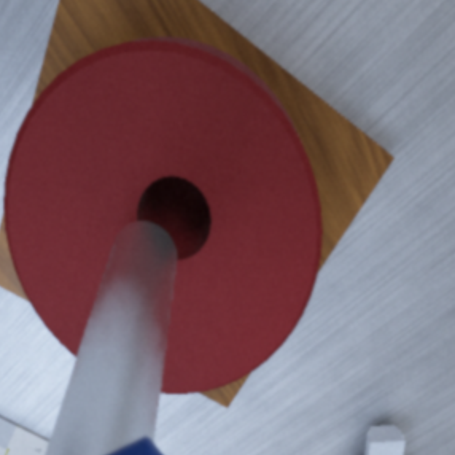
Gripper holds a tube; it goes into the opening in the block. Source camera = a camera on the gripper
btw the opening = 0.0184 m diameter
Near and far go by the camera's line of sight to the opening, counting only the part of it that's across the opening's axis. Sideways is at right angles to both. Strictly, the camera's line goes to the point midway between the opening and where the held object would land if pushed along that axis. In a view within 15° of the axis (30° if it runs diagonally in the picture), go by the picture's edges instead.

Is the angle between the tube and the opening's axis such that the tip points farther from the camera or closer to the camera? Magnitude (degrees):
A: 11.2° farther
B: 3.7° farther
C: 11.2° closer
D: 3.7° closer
D

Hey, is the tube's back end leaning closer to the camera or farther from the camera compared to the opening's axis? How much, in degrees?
Farther, 3.7°

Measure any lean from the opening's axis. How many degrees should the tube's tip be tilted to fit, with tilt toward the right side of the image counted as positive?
3.9°

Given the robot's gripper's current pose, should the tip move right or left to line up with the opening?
Right

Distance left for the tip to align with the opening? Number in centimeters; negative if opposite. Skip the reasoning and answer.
-0.3

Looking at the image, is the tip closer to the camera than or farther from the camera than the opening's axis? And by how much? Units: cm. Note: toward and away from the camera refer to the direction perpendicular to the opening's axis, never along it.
Farther, 0.9 cm

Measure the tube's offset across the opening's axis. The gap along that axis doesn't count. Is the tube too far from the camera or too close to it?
Too far from the camera, by 9 mm.
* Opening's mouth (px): (174, 220)
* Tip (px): (145, 256)
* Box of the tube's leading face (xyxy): [112, 221, 177, 288]
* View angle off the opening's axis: 14.7°

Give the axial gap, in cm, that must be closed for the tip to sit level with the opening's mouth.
Can't tell exactly from nearly end-on: probably 0.1 to 1.8 cm. A side view would help.
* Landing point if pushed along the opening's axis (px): (148, 247)
